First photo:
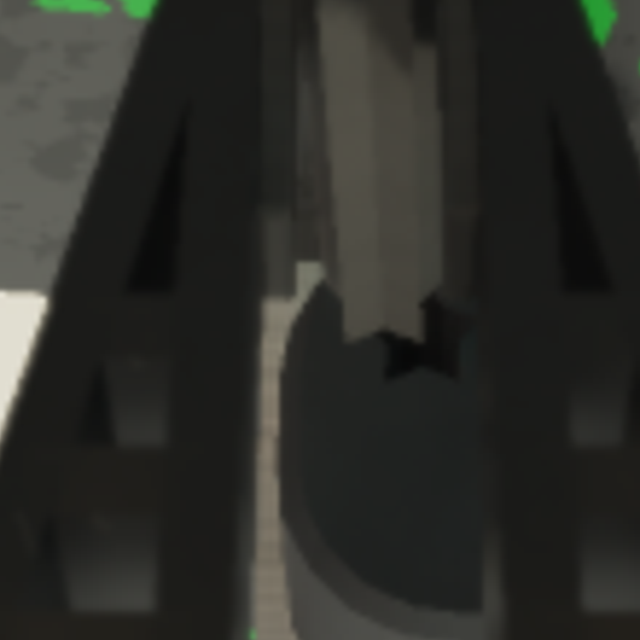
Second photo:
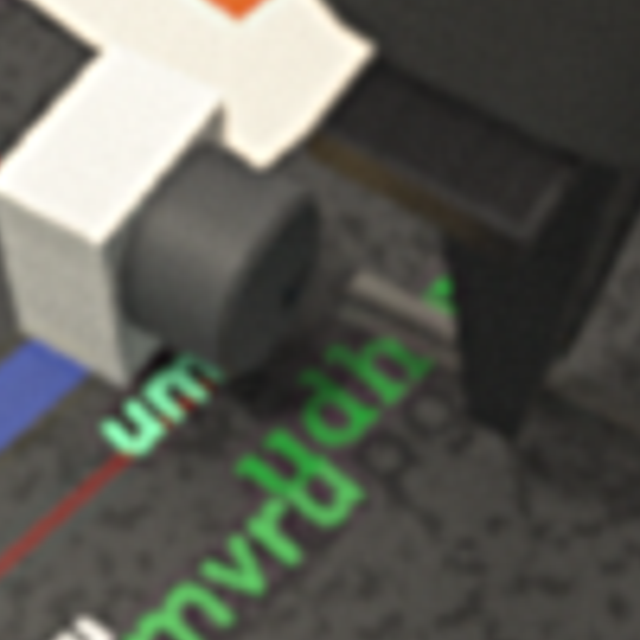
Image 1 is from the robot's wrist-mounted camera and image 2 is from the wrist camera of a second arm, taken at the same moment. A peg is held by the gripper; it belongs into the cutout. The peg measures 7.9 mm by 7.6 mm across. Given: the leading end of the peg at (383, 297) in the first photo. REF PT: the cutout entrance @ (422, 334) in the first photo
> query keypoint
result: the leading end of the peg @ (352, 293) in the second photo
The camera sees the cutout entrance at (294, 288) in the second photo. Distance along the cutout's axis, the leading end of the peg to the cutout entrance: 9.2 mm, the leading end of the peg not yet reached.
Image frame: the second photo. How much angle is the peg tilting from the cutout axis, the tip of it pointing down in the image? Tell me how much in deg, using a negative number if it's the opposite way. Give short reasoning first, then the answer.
Tip at (352, 293)
30 mm back along its center line: (518, 373)
If it were straight, that would be at (515, 376)
The difference has a component of 4.2 px up in the image
At about 6.39 px/mm, that's 4.2 / 6.39 = 0.7 mm
Its tail end leans asin(0.7 / 30) = 1° that way, so its tip points down in the image
So: 1
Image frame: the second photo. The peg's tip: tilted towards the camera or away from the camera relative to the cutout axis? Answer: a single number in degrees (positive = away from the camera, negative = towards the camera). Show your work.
If it were straight, the peg would be seen about 73° from end-on
It's seen about 75° from end-on
Its tail end leans 75 - 73 = 2° away from the camera, so its tip points towards the camera
So: -2
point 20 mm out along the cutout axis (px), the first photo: (428, 181)
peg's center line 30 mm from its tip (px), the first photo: (368, 26)
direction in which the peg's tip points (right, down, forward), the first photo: [0.03, 0.57, 0.82]
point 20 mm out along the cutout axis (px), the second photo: (400, 342)
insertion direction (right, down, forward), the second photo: [-0.84, -0.43, 0.34]
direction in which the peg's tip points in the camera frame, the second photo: [-0.86, -0.41, 0.31]
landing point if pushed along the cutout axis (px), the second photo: (303, 268)
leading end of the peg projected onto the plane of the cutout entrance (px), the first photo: (382, 363)
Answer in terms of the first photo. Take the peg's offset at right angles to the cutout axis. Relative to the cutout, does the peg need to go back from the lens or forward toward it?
Back from the lens, 2.3 mm.
